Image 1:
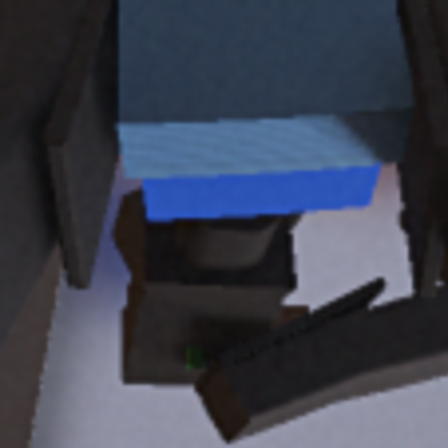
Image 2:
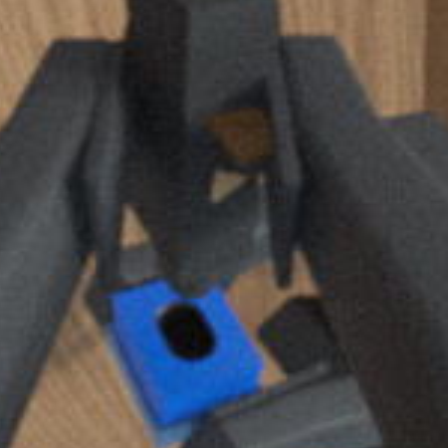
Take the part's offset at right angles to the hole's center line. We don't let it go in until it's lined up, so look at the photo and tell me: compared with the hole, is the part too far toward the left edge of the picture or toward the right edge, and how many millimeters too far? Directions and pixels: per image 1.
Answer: Toward the left edge, 1.8 mm

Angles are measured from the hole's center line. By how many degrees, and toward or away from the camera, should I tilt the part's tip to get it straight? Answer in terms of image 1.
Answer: 4 degrees, toward the camera.

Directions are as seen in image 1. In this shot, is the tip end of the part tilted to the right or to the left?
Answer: It's tilted to the right.

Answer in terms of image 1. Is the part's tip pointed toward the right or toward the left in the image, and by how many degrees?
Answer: Toward the right, 9°
